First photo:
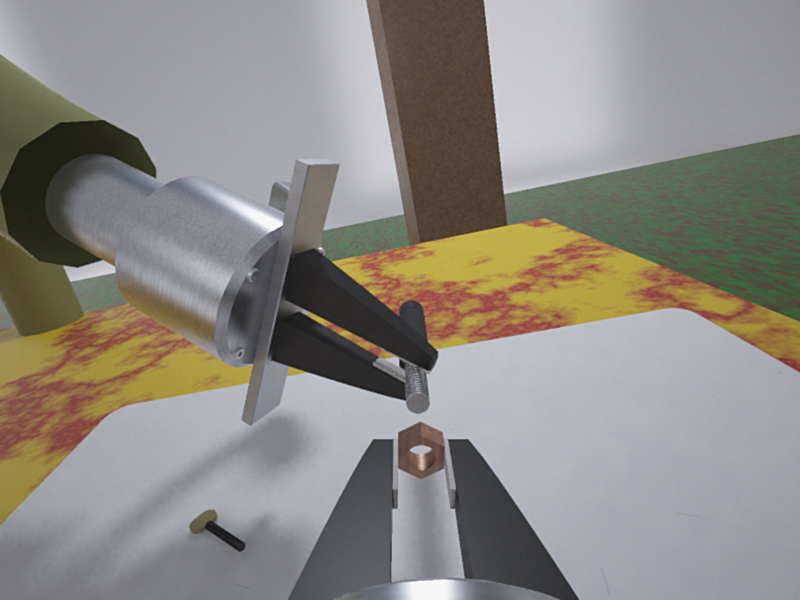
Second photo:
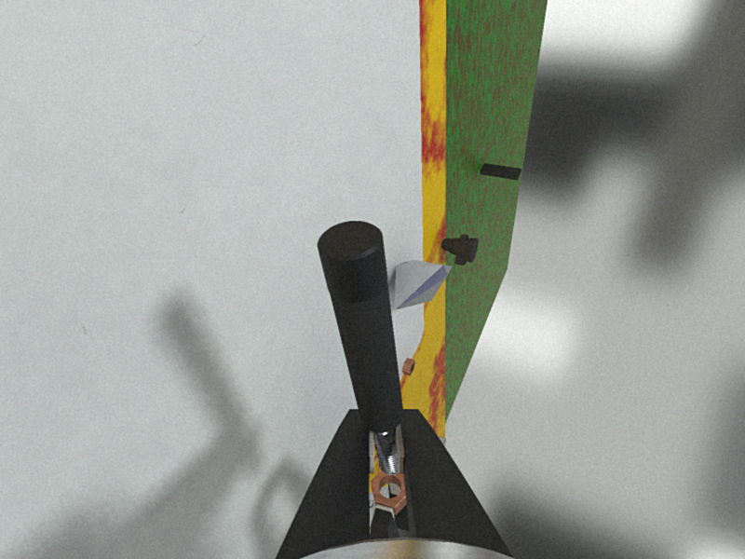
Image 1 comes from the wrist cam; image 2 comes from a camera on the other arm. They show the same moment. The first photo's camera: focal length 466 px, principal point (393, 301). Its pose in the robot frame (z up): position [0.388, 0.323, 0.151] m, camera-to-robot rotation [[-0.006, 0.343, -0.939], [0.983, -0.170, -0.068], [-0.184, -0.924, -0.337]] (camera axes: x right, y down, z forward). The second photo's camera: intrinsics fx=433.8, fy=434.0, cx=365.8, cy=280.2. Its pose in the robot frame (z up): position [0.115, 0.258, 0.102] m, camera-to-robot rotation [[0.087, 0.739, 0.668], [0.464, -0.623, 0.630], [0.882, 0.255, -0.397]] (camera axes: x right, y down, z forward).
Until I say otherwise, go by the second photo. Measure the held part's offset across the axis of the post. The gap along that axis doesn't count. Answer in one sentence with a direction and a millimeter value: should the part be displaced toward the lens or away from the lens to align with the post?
It should be displaced 1 mm toward the lens.
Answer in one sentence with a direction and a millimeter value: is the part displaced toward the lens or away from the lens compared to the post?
It is displaced 1 mm away from the lens.
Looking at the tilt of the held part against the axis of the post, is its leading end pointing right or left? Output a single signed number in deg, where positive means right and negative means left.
3
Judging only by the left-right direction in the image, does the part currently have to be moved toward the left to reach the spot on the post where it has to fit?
No
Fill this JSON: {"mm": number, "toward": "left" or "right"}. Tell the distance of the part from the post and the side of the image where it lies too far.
{"mm": 2, "toward": "left"}
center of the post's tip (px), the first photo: (417, 403)
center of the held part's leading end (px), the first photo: (420, 442)
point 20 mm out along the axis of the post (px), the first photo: (420, 439)
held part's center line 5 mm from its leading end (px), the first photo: (421, 453)
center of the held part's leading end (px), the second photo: (389, 486)
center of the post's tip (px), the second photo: (391, 463)
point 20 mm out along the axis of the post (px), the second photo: (395, 490)
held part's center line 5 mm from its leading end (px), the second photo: (390, 492)
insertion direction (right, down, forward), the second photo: [-0.12, -0.75, -0.65]
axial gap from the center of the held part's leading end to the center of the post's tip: 1.8 cm
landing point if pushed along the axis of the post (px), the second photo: (385, 462)
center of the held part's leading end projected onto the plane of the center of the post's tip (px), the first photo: (418, 409)
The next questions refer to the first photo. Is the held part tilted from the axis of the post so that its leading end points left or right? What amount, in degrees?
0°
